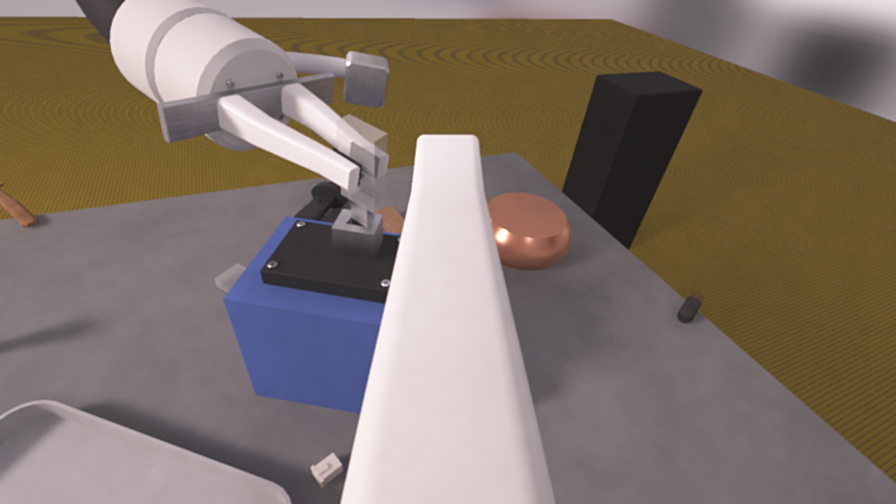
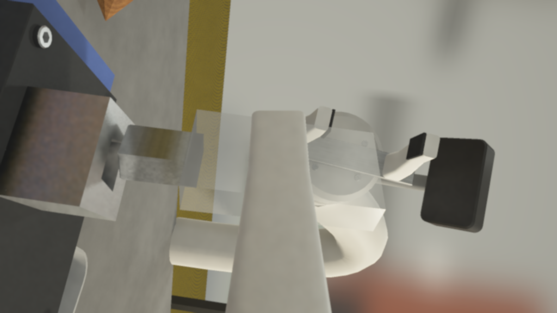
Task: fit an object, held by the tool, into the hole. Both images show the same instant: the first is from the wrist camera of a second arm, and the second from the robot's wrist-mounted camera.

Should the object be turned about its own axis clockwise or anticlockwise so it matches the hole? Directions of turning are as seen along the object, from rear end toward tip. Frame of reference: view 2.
Anticlockwise
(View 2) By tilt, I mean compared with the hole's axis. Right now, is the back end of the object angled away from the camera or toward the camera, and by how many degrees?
Away from the camera, 7.8 degrees
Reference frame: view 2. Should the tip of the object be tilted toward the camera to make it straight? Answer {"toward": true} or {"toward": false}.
{"toward": false}
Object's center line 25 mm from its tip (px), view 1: [363, 188]
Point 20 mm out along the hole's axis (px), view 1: [356, 194]
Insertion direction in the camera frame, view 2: [-0.99, -0.14, 0.05]
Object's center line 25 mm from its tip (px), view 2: [222, 161]
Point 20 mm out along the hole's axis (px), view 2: [190, 173]
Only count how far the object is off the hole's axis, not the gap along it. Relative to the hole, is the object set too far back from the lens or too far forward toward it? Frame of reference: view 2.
Too far back from the lens, 1.0 mm.
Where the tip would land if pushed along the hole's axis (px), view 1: [363, 222]
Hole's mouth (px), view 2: [113, 162]
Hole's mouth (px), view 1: [357, 221]
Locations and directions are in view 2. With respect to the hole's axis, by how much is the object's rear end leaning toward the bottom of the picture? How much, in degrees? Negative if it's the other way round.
-1.1
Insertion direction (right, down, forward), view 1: [-0.09, 0.77, 0.63]
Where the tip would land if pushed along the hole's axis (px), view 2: [117, 148]
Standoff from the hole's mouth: 1.9 mm
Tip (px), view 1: [363, 219]
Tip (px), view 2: [124, 149]
